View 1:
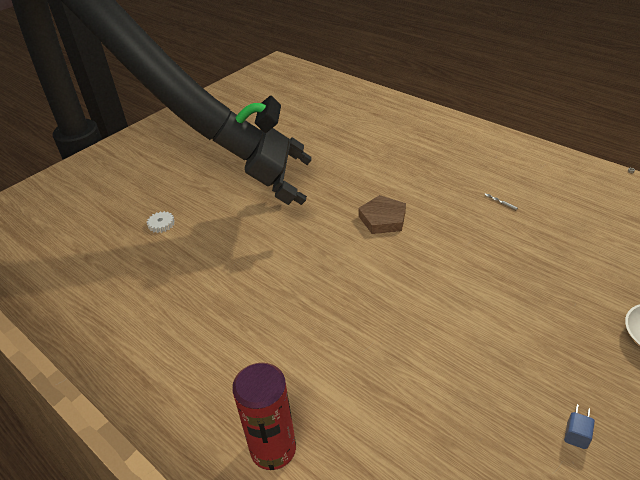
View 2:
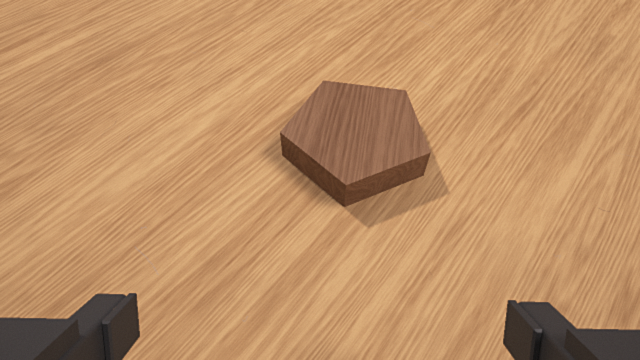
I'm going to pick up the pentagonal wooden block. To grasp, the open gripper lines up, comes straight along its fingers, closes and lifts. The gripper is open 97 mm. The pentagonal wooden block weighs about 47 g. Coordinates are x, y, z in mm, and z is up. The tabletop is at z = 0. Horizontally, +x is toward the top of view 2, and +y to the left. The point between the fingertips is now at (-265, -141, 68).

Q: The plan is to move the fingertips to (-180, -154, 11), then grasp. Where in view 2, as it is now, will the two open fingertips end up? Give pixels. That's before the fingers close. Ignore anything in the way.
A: (249, 188) and (443, 191)

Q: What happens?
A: It slips out as the fingers close.
